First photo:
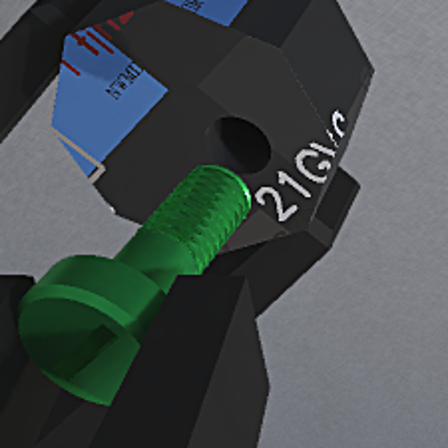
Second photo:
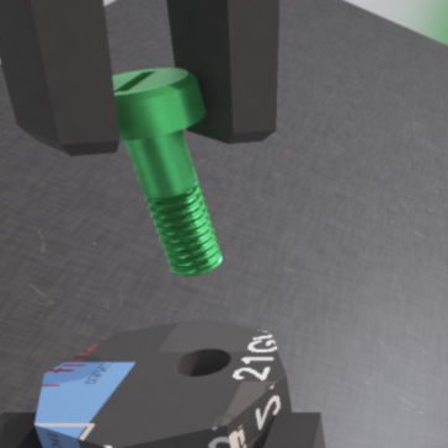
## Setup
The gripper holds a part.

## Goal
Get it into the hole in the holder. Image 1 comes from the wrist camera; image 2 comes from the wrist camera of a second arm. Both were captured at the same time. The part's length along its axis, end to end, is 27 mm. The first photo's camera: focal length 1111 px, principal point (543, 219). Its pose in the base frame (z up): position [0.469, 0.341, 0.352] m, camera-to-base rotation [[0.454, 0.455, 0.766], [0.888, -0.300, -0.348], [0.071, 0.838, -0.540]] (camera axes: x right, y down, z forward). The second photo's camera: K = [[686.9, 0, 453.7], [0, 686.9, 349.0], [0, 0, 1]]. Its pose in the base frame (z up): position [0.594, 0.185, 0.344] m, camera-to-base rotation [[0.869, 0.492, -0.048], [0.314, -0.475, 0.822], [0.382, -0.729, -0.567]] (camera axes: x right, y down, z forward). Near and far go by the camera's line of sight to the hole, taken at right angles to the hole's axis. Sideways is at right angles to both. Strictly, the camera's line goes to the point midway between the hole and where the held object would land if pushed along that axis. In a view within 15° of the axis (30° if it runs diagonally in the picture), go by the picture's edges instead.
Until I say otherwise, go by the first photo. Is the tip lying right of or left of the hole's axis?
Right
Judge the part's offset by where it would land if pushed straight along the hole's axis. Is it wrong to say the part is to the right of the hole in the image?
No
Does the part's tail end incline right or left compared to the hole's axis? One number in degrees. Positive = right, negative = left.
-6
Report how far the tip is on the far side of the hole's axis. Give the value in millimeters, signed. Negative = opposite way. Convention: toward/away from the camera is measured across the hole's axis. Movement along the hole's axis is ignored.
-4.8
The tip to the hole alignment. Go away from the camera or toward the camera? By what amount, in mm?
Away, 4.8 mm
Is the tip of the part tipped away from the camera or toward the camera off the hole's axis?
Toward
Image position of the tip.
(220, 191)
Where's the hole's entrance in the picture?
(237, 146)
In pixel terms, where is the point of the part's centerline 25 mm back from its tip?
(99, 336)
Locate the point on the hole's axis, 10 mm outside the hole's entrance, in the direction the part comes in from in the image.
(209, 190)
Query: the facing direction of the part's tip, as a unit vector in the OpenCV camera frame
[0.24, -0.58, 0.78]
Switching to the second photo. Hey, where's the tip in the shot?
(197, 265)
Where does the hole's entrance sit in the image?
(203, 362)
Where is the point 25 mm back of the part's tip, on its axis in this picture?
(141, 100)
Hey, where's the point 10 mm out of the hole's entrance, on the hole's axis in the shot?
(191, 305)
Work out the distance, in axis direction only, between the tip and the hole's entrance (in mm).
14.6 mm
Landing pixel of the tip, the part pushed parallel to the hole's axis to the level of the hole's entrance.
(213, 346)
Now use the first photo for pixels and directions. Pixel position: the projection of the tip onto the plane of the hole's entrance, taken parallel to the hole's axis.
(261, 125)
